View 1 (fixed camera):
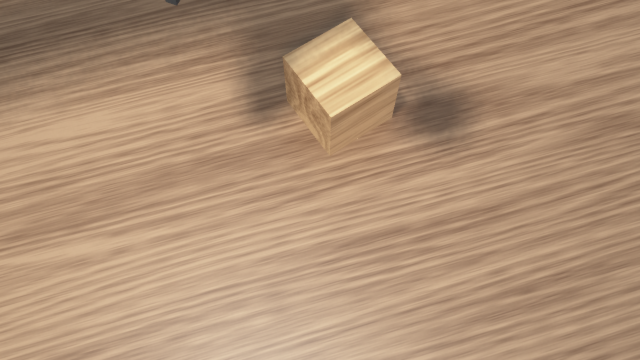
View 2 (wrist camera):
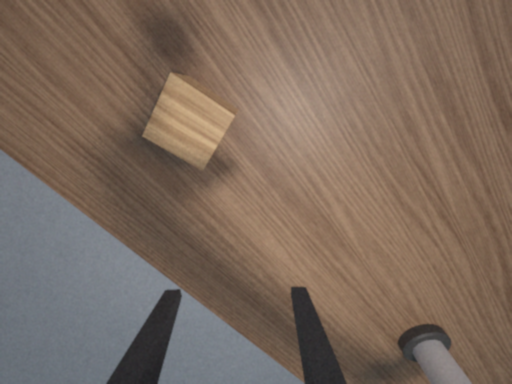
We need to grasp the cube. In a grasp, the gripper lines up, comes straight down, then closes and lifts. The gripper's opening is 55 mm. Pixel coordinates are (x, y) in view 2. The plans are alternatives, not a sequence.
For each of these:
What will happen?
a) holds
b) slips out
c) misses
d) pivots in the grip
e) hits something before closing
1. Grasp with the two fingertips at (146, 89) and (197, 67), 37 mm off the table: b
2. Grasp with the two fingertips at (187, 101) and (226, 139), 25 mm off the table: e
